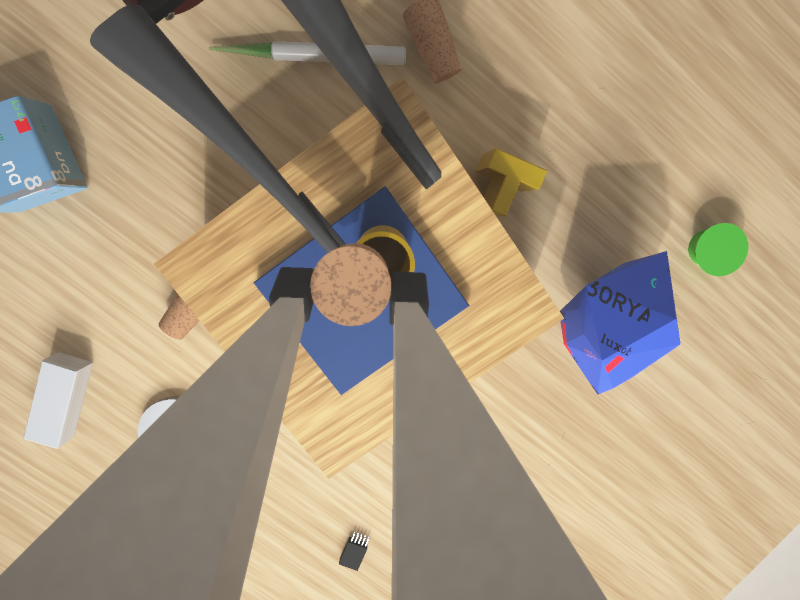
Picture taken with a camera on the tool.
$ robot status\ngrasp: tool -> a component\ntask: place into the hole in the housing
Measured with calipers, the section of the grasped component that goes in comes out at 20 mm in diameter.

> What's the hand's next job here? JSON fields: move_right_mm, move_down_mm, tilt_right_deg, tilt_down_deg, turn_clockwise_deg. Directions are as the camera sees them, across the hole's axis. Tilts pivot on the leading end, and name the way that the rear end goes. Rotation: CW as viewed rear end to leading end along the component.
{"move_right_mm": 7.7, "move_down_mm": 0.1, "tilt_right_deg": 0, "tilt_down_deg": 0, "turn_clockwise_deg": 0}
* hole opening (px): (381, 265)
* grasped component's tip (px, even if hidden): (358, 268)
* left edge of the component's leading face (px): (334, 268)
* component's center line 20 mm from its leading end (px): (355, 276)
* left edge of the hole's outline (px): (353, 265)
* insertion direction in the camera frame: [-0.03, -0.18, 0.98]
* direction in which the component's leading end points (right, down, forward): [-0.03, -0.18, 0.98]
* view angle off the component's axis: 7.6°

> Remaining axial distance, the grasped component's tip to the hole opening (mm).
Hard to tell from nearly end-on: roughly 6 to 26 mm. A look from the side would help.
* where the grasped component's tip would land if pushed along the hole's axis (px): (360, 264)
